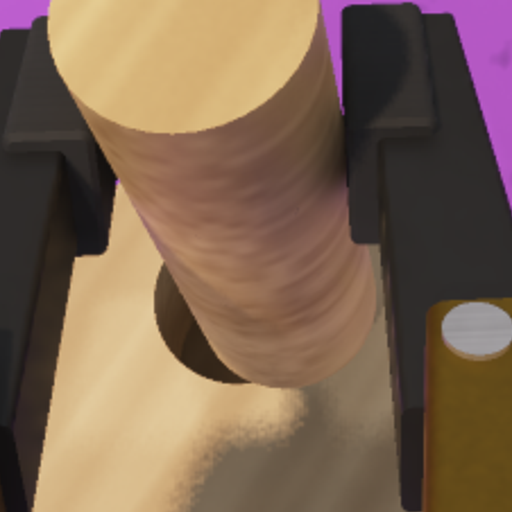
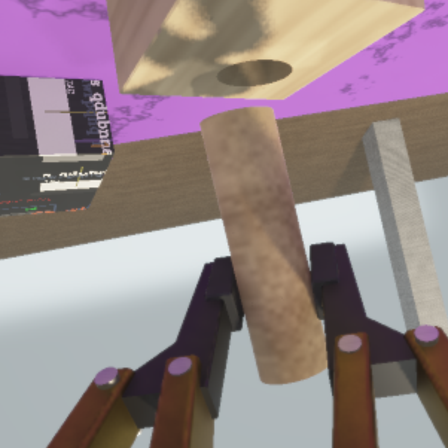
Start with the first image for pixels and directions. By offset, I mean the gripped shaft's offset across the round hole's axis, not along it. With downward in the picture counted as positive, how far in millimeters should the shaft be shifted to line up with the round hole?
-3.3 mm
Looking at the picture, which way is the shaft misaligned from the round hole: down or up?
Down
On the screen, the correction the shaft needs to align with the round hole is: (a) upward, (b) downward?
(a) upward
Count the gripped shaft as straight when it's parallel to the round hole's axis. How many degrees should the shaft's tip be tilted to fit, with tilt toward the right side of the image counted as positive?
-5°
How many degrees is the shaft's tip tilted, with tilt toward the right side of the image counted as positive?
5°
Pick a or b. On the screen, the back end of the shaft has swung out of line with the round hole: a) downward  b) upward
b
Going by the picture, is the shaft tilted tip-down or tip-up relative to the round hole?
tip-down
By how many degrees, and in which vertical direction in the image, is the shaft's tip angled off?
3° down
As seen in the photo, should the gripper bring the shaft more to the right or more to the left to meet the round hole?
It should bring it more to the left.
